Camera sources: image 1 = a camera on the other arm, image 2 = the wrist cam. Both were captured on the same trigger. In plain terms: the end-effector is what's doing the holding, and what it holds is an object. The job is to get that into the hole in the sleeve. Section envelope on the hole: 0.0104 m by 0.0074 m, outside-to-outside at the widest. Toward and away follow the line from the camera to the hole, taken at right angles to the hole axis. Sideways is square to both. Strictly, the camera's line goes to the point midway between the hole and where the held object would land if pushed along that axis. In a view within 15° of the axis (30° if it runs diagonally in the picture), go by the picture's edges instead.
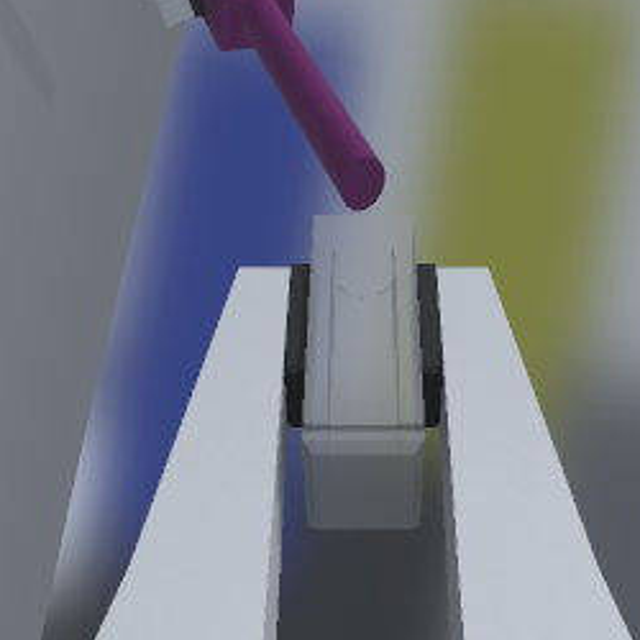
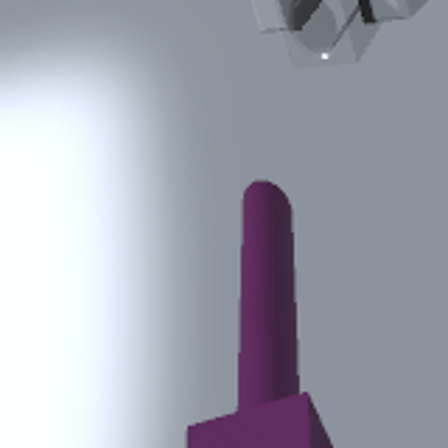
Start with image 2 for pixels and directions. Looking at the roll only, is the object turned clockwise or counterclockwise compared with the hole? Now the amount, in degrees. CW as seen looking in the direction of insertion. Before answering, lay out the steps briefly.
Across its tip, its midline runs from (246, 215) to (289, 201)
Matched to the hole, that would run from (245, 214) to (290, 203)
So it's rolled about 5° counterclockwise
=> Counterclockwise, 5°

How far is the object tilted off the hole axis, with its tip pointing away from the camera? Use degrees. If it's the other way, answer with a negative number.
+15

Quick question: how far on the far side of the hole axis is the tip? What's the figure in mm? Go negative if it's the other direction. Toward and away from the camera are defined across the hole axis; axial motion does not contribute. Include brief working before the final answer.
Image 2: tip at (267, 208), hole at (313, 26)
Image 1: tip at (363, 184), hole at (363, 262)
Let g be the gap along the axis, d the offset away from image 2's camera, and s the offset to the right in image 2
s ≈ 9.4 mm
In image 2 it looks 24.7 mm out along the axis: 0.54 g + 0.84 d - 0.04 s = 24.7
In image 1 it looks 11.2 mm out along the axis: 0.68 g - 0.53 d - 0.51 s = 11.2
Solving: g = 31.2 mm, d = 9.8 mm
=> +9.8

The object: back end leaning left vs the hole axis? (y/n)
No

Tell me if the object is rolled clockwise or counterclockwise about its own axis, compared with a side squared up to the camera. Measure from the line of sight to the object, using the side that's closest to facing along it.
Counterclockwise
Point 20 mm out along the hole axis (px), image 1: (363, 156)
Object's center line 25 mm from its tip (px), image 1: (306, 93)
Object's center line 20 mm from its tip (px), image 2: (268, 288)
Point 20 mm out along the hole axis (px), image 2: (269, 87)
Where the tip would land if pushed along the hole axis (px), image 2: (334, 101)
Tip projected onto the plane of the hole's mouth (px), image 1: (363, 342)
